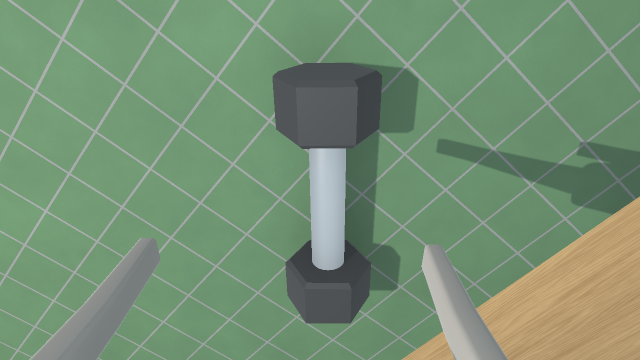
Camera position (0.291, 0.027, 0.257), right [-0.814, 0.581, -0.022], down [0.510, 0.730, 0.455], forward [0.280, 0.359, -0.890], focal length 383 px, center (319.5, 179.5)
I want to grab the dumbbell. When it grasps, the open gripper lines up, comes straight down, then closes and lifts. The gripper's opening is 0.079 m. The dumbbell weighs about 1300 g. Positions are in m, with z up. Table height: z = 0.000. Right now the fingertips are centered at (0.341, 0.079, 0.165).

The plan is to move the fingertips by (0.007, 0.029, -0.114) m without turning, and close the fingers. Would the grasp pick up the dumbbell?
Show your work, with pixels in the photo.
Open fingertips: (260, 169) and (393, 172)
Their height above the table: 0.051 m
Way in: clear.
Between the pads: nothing. They close 0.010 m to the side of it.
Answer: No
